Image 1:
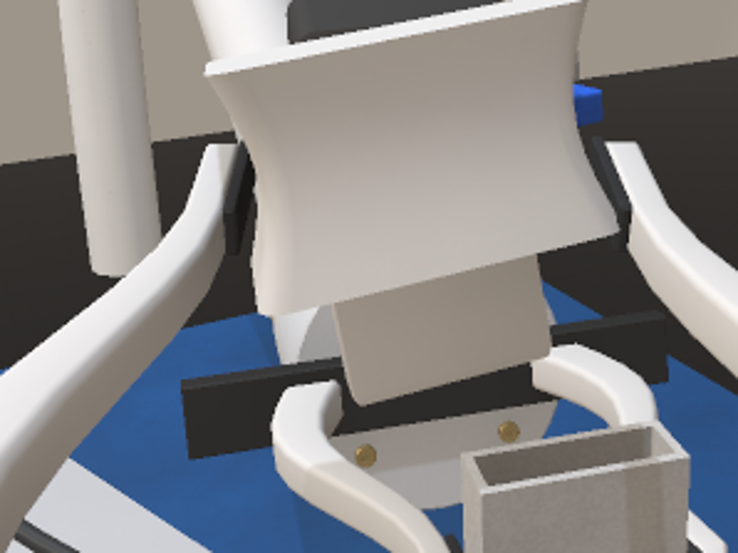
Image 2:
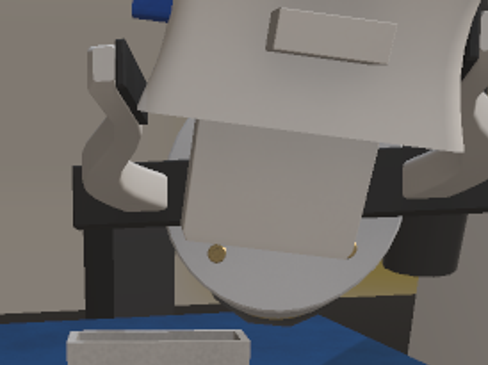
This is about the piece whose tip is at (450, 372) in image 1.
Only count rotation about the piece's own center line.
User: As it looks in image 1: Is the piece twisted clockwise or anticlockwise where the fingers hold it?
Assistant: anticlockwise
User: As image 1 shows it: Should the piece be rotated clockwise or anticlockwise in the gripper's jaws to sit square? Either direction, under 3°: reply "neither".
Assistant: clockwise
